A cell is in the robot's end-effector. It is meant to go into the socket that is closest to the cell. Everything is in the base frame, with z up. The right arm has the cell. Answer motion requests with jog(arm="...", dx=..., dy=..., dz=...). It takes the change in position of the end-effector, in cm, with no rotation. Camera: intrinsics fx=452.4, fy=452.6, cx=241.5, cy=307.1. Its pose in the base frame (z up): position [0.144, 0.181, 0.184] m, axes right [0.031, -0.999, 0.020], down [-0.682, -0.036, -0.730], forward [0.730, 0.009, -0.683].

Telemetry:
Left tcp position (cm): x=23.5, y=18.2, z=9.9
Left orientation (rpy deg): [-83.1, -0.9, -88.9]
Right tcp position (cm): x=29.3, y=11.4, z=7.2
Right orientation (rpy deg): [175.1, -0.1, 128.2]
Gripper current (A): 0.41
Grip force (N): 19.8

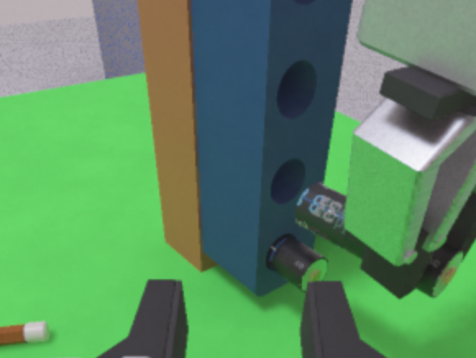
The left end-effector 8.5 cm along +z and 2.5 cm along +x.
jog(arm="left", dx=2.5, dy=0.0, dz=8.5)
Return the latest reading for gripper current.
0.41 A
